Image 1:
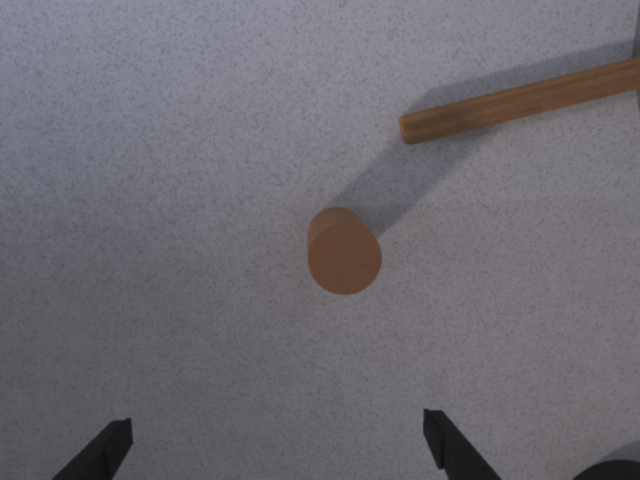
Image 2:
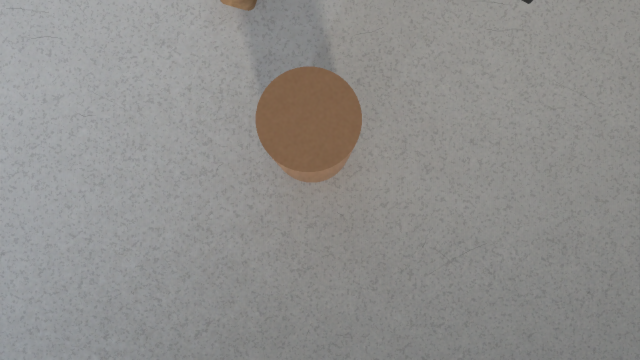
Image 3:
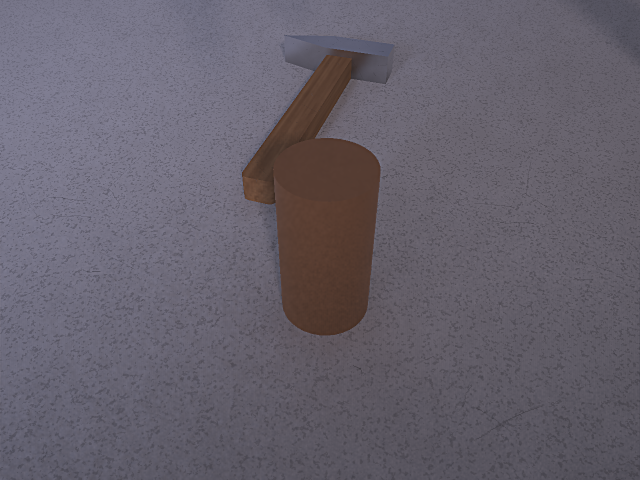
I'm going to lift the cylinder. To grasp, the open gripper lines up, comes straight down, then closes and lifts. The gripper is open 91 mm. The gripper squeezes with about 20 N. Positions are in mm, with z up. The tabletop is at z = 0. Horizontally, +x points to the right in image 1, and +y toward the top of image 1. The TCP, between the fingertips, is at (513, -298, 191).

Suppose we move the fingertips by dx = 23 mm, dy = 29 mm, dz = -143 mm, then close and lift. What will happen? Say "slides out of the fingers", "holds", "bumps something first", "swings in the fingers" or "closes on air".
holds
